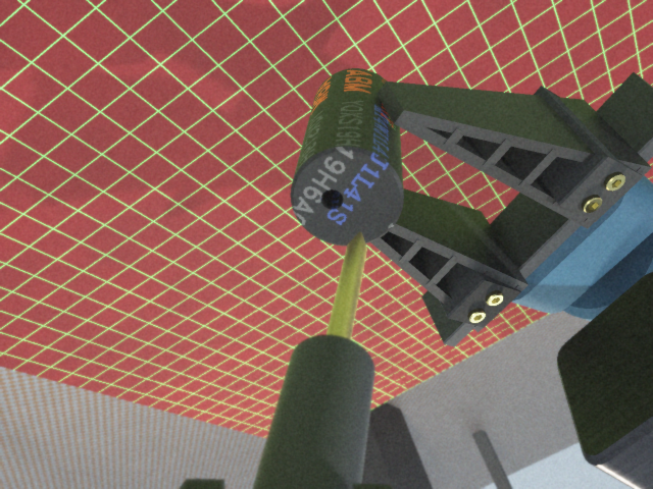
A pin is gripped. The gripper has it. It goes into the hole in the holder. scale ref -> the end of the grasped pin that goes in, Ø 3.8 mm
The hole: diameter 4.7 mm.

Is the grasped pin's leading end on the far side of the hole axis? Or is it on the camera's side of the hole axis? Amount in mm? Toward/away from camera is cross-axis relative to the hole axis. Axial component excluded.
0.6 mm to the camera's side

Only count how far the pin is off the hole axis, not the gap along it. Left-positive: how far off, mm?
-6.3 mm

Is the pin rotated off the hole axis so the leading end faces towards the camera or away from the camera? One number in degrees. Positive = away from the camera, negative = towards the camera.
0

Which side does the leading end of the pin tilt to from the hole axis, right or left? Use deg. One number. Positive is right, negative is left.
4
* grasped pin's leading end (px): (360, 232)
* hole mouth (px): (332, 199)
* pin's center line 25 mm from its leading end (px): (343, 314)
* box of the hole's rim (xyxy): [321, 189, 343, 209]
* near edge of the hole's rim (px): (333, 189)
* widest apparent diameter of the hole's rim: 22 px
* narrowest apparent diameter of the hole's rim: 20 px
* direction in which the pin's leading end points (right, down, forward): [0.15, -0.53, 0.83]
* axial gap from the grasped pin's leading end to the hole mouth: 13.1 mm
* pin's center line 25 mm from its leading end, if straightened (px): (355, 315)
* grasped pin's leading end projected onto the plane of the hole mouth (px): (362, 200)
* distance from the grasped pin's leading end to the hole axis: 6.3 mm
